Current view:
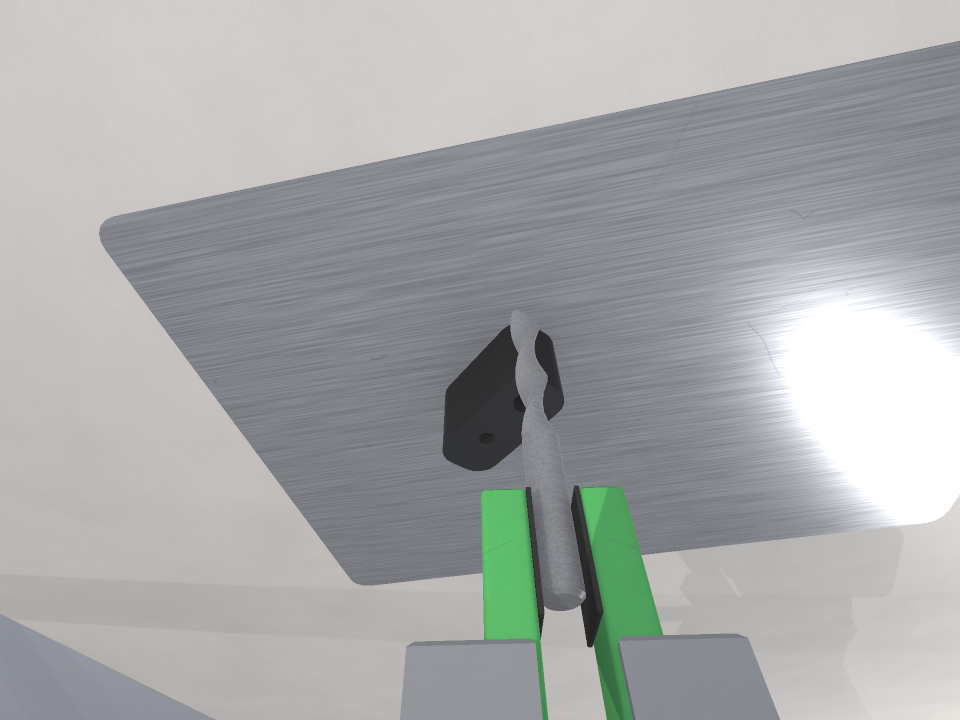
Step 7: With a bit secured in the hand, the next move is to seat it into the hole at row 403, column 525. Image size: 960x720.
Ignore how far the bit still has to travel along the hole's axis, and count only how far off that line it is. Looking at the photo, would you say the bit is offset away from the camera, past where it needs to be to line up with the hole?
No

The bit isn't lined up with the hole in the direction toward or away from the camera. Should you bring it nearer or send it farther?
Farther

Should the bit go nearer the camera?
No
